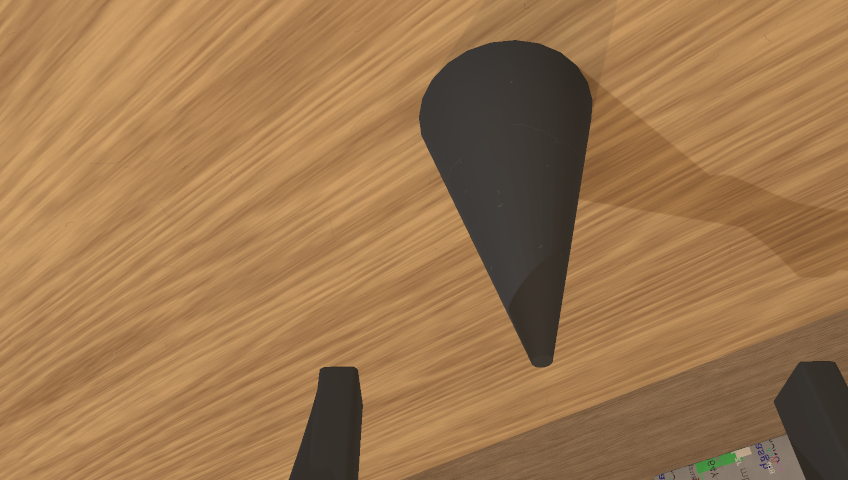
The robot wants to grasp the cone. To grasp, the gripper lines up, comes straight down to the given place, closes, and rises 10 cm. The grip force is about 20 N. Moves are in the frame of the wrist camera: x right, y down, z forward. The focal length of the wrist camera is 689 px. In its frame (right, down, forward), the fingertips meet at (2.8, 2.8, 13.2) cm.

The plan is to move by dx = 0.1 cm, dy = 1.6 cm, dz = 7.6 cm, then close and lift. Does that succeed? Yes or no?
No
